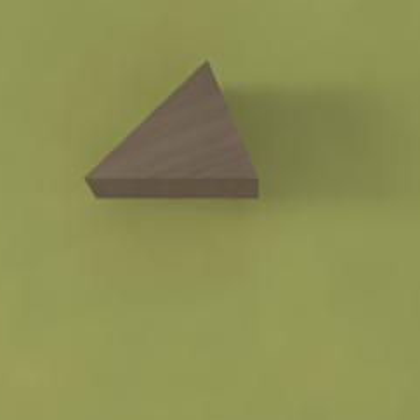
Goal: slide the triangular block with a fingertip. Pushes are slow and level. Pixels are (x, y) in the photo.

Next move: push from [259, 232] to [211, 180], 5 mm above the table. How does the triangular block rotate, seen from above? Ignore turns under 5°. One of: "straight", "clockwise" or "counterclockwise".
counterclockwise
